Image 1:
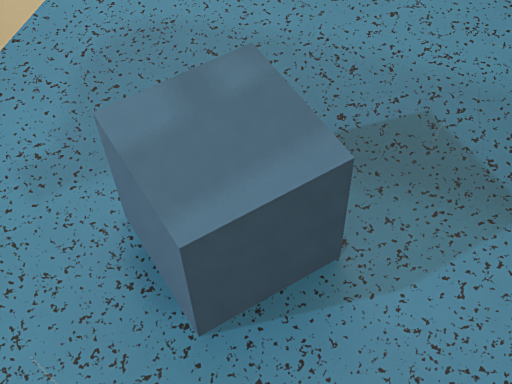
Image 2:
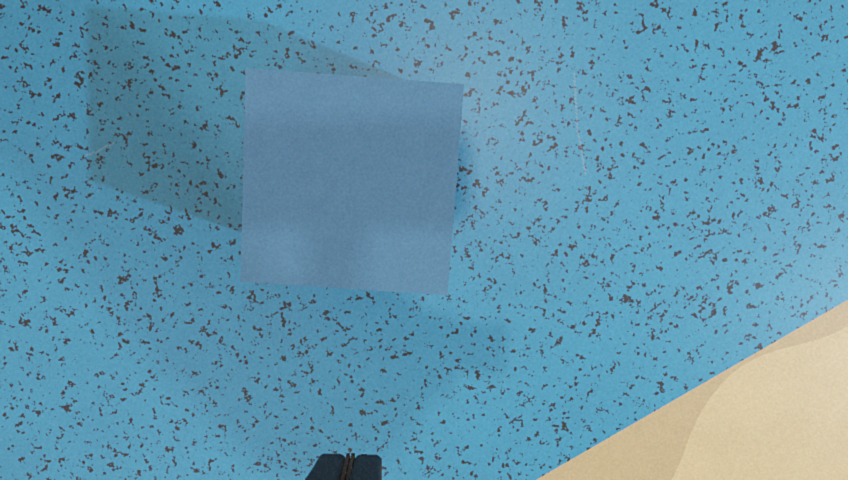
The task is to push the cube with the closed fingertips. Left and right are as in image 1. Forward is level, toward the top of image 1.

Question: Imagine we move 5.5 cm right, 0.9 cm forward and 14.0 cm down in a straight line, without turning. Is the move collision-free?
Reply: No
